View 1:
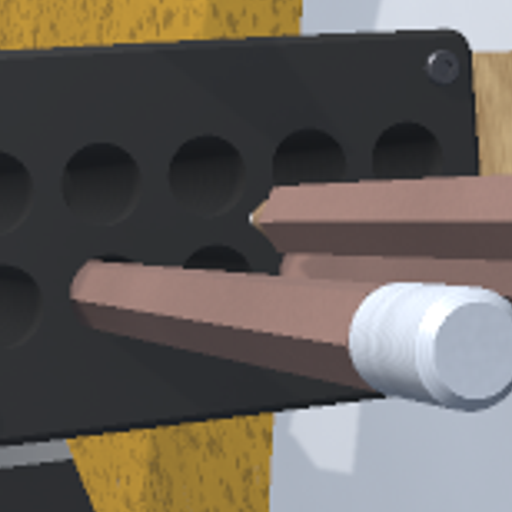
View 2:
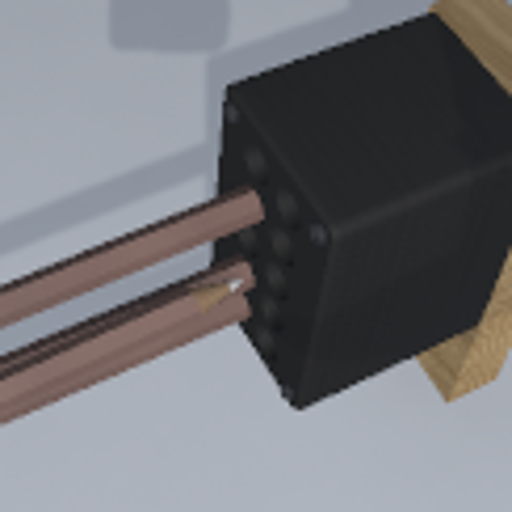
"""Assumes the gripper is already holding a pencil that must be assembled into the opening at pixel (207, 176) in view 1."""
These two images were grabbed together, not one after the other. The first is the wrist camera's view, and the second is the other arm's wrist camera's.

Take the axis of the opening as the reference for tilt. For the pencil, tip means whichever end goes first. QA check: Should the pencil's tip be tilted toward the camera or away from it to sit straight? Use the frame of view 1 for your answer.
The tip should be tilted 3° away from the camera.
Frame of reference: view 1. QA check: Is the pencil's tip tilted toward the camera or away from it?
The tip is tilted 3° toward the camera.
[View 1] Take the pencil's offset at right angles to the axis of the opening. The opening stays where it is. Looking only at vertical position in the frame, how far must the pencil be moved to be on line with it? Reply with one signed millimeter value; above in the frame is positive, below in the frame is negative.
+6 mm
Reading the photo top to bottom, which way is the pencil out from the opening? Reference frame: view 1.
Toward the bottom
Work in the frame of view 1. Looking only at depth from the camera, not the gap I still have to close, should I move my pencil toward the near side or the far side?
Toward the near side.
